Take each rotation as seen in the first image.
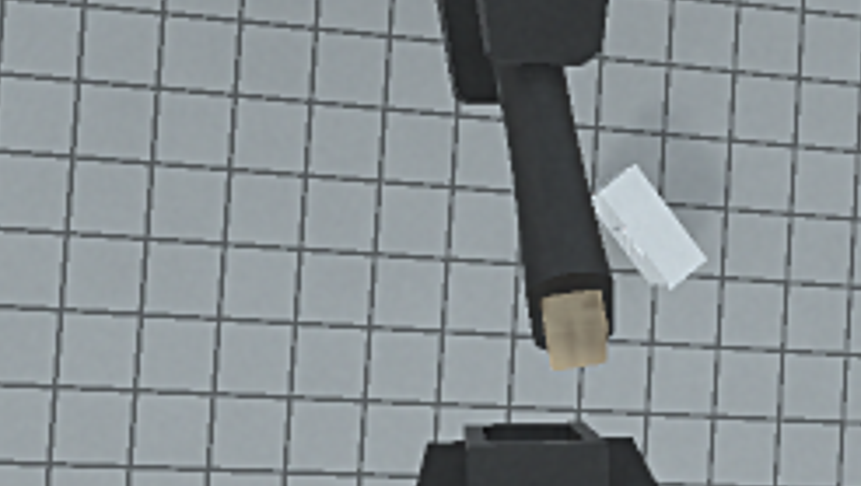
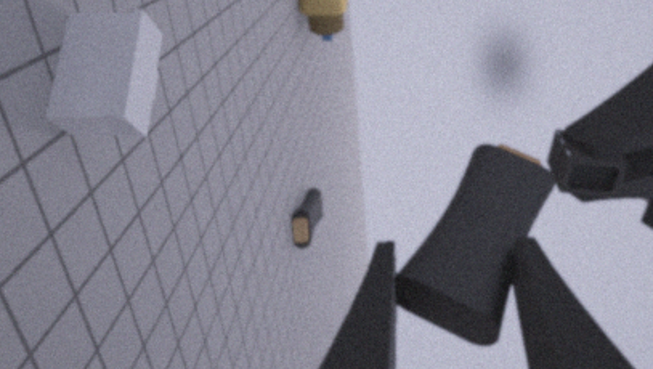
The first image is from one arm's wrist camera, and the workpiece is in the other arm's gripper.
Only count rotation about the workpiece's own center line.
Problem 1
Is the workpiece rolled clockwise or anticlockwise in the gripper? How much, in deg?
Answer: anticlockwise, 13°
